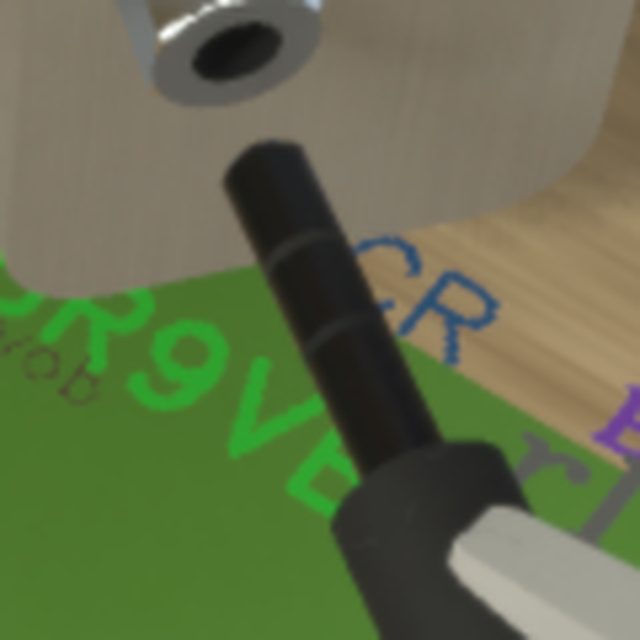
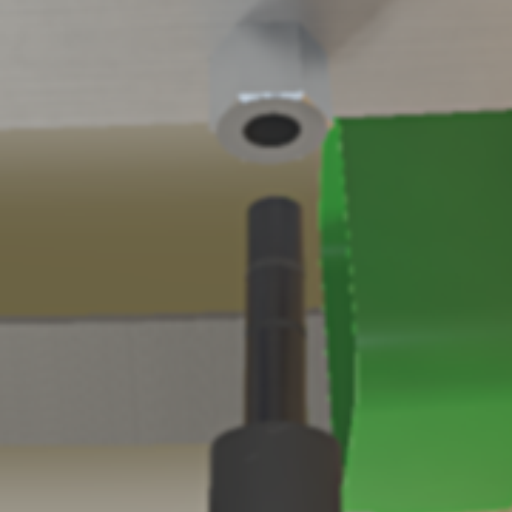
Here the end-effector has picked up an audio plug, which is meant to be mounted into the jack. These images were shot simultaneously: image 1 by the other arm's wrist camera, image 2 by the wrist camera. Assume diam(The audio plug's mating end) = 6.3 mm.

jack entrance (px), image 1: (236, 51)
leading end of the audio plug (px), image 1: (259, 160)
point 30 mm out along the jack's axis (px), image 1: (366, 393)
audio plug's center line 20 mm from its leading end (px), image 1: (364, 381)
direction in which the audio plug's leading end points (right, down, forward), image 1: [-0.30, -0.81, 0.51]
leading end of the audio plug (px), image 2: (275, 206)
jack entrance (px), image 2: (271, 130)
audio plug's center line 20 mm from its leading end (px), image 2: (275, 363)
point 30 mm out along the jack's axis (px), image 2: (283, 367)
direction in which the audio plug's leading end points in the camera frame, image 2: [0.02, -0.68, 0.73]
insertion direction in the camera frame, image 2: [-0.02, -0.72, 0.69]
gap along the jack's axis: 9.5 mm
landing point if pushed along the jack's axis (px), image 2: (271, 137)
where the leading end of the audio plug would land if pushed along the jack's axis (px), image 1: (219, 55)

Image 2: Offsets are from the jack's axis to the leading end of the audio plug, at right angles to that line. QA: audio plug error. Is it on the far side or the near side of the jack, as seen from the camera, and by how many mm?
Far side, 1.3 mm

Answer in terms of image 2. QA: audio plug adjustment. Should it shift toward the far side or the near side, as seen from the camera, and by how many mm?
Near side, 1.3 mm

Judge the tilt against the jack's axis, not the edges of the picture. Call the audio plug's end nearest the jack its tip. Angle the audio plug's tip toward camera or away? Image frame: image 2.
toward

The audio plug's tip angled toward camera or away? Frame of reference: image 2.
away
